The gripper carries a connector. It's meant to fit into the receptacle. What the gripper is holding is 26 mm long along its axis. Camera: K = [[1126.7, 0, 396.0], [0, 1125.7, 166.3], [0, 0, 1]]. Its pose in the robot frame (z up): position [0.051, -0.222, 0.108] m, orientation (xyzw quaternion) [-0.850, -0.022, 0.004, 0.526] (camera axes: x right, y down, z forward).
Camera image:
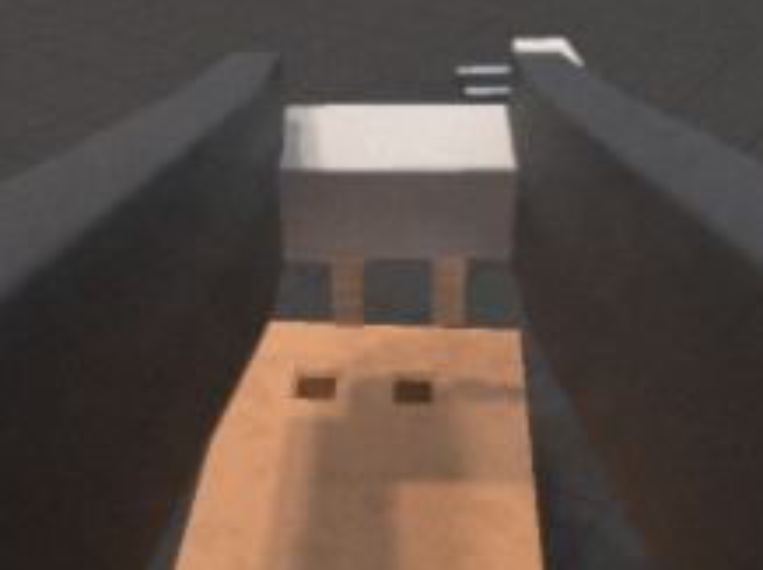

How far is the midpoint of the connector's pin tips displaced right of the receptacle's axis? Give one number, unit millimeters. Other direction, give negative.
4
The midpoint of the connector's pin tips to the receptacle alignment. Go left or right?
Left
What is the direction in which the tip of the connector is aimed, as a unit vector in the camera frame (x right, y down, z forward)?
[0.01, 0.83, 0.56]
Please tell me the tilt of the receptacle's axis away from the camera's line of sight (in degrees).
52 degrees
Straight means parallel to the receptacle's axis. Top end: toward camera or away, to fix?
away
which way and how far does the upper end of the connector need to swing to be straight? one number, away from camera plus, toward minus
+8°
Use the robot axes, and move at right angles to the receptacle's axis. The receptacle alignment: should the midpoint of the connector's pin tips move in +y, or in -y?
-y
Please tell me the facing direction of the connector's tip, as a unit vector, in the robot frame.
[0.02, 0.14, -0.99]
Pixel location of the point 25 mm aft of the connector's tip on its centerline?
(396, 144)
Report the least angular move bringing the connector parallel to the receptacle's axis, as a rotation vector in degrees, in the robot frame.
[-8, 1, 0]
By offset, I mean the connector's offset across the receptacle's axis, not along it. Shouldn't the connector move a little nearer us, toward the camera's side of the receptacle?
Yes
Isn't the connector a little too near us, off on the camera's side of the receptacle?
No
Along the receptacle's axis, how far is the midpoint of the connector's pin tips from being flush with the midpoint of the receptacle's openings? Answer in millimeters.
9 mm
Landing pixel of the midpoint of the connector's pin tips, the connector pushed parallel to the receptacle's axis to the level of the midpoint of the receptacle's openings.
(397, 373)
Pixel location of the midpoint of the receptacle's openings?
(364, 385)
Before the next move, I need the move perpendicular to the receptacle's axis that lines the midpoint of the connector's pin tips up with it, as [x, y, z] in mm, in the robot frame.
[-3.9, -2.6, 0.0]
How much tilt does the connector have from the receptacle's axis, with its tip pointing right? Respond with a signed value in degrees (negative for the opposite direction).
1
